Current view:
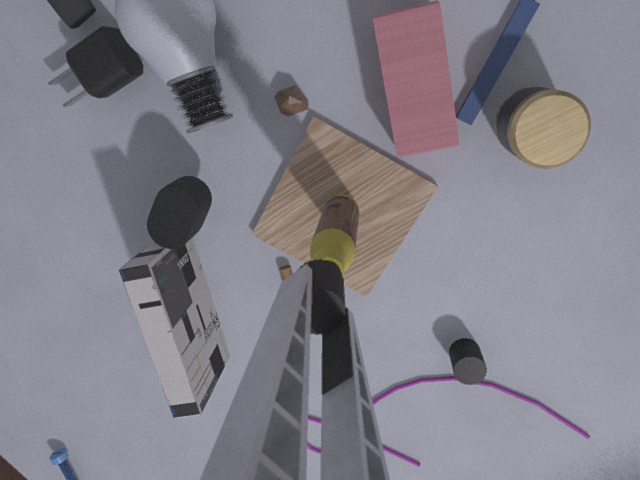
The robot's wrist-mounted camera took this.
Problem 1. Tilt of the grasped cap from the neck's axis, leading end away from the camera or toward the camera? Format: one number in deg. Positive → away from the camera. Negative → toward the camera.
-4

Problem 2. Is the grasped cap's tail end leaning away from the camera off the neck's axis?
Yes

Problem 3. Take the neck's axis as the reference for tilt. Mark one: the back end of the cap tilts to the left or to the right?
right

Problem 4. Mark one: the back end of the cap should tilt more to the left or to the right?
left

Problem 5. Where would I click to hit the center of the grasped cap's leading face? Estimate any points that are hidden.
(318, 281)

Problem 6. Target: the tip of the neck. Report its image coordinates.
(327, 272)

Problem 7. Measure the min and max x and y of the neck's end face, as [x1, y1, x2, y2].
[310, 257, 343, 287]

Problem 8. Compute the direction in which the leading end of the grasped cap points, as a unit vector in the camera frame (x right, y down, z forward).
[0.01, -0.42, 0.91]

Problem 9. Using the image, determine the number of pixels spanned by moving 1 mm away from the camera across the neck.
2.3

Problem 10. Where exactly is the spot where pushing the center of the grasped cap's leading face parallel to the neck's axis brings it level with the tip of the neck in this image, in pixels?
(322, 268)
